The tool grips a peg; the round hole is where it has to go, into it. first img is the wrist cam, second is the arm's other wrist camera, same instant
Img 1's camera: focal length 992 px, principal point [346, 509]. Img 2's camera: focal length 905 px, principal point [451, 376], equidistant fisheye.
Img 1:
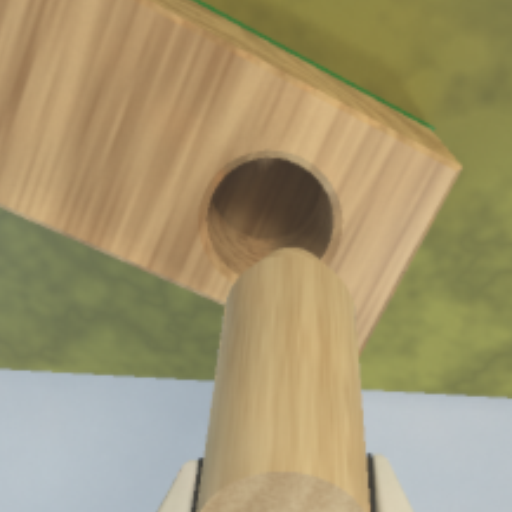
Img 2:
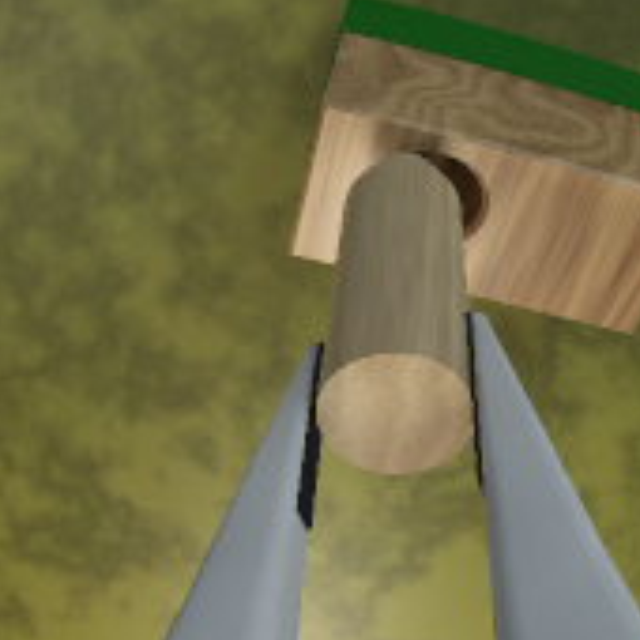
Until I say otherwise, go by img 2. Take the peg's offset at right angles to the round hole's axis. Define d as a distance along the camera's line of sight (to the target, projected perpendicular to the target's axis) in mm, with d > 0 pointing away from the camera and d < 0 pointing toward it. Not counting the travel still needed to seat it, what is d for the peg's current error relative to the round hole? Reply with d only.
-9

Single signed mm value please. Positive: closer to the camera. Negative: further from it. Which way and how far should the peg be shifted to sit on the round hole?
-9

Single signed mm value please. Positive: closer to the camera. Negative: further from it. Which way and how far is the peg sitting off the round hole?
9

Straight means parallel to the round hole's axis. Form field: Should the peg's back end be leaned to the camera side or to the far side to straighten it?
The back end should be leaned 7.9° to the far side.

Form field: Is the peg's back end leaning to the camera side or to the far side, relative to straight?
The back end leans 7.9° to the camera side.

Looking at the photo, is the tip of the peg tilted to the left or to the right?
To the left.

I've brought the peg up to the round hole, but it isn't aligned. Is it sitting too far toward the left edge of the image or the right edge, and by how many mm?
The left edge, 7 mm
